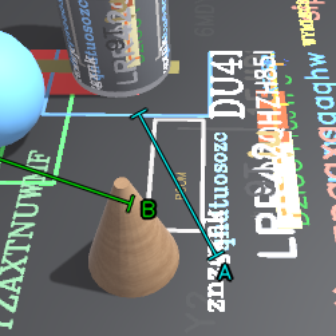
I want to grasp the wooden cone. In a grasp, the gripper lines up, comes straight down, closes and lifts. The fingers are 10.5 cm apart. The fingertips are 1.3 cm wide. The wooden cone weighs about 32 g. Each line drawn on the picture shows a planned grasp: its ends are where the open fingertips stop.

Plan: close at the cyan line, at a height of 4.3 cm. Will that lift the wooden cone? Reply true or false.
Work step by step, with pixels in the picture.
Open fingertips: [138, 113] and [216, 255]
Way in: clear.
Between the pads: nothing. They close 1.3 cm to the side of it.
Answer: false
